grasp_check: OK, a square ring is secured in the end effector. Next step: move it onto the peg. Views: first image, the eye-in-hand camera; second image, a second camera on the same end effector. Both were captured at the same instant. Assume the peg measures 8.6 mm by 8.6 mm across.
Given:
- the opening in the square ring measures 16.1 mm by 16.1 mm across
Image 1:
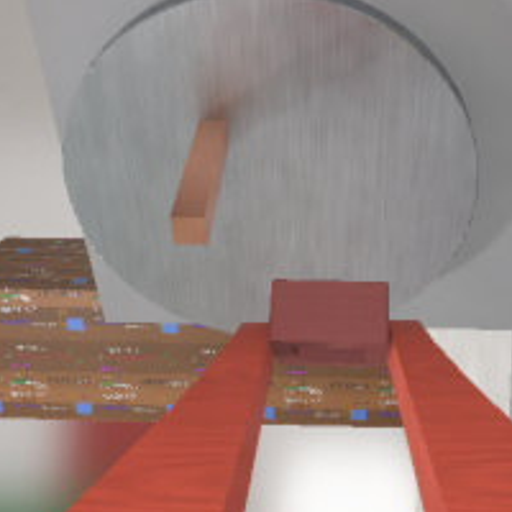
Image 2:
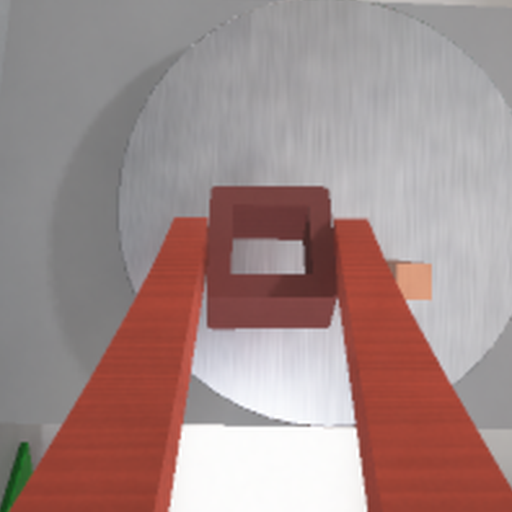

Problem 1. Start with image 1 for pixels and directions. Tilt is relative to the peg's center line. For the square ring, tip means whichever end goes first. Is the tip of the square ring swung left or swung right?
It's swung left.

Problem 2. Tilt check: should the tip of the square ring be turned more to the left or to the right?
right

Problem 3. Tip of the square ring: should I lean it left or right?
Right.

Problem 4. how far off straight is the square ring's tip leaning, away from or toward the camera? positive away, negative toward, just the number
-31°

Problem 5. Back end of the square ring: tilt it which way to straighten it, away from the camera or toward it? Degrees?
Toward the camera, 31°

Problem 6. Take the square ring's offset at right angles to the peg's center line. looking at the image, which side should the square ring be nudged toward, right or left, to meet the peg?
left

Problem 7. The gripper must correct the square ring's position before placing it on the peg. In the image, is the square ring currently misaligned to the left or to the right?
To the right

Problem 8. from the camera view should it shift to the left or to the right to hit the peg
to the left
